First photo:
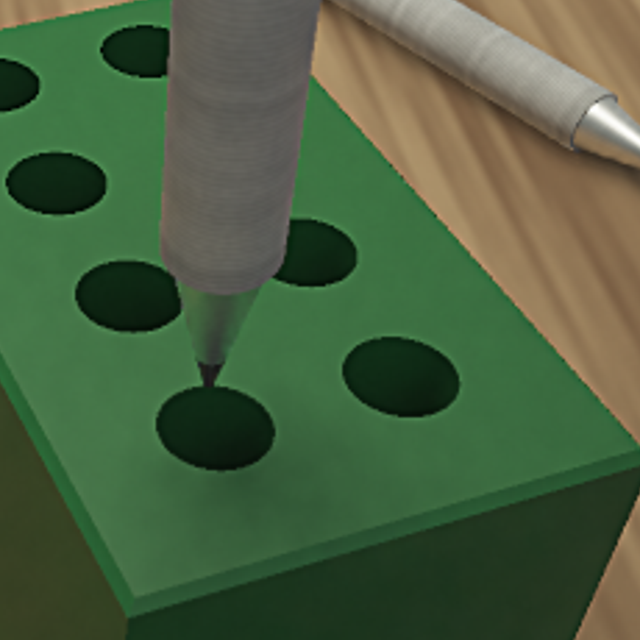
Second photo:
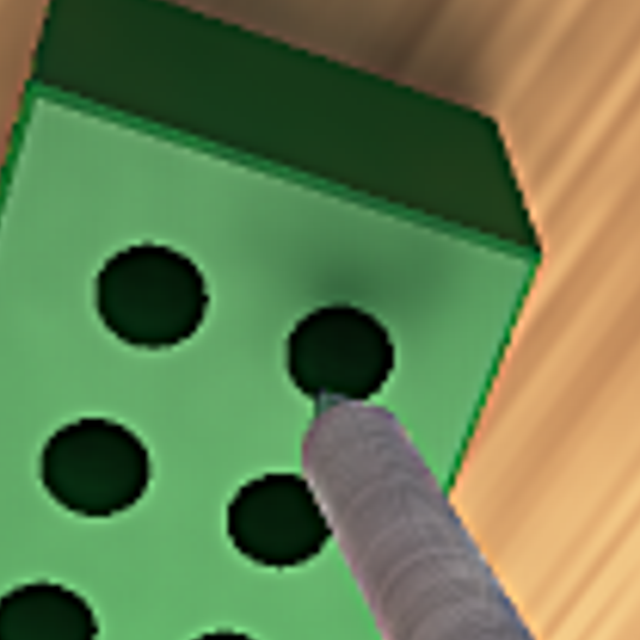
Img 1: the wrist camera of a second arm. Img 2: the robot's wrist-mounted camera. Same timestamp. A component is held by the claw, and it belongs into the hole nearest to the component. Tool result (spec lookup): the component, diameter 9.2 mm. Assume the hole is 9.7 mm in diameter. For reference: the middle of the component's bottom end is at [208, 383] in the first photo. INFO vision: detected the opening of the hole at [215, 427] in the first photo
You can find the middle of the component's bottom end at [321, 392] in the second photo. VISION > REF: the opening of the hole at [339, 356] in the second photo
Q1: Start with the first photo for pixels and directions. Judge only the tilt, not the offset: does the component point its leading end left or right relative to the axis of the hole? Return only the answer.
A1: Right
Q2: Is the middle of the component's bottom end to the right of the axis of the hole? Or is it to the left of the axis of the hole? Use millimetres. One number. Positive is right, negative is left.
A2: -1.1
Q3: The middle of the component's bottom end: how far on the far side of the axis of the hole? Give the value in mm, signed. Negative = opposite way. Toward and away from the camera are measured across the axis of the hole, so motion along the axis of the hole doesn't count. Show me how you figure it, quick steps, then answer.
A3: The first photo: leading end at [208, 383], hole at [215, 427]
The second photo: leading end at [321, 392], hole at [339, 356]
Let g be the gap along the axis, d the offset away from the first photo's camera, and s the offset to the right in the first photo
s ≈ -1.1 mm
In the first photo it looks 3.5 mm out along the axis: 0.7 g + 0.71 d = 3.5
In the second photo it looks -2.0 mm across the axis (right is positive): -0.83 d - 0.55 s = -2.0
Solving: g = 1.8 mm, d = 3.1 mm
Final answer: 3.1
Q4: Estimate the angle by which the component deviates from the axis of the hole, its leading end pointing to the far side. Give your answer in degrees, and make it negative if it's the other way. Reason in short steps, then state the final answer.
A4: If it were straight, the component would be seen about 46° from end-on
It's seen about 37° from end-on
Its tail end leans 46 - 37 = 9° to the near side, so its leading end points to the far side
Final answer: 9
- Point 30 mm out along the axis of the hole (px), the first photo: [262, 124]
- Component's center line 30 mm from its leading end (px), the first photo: [234, 114]
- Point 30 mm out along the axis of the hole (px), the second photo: [355, 493]
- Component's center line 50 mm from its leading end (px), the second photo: [439, 606]
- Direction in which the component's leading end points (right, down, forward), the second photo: [-0.32, -0.39, 0.86]
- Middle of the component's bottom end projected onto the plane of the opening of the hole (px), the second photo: [320, 384]
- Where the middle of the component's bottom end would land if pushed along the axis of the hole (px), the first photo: [206, 399]
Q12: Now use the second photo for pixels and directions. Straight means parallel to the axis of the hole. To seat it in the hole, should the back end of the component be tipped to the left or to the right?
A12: left
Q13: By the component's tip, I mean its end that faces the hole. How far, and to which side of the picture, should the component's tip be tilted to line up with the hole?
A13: 8° to the right
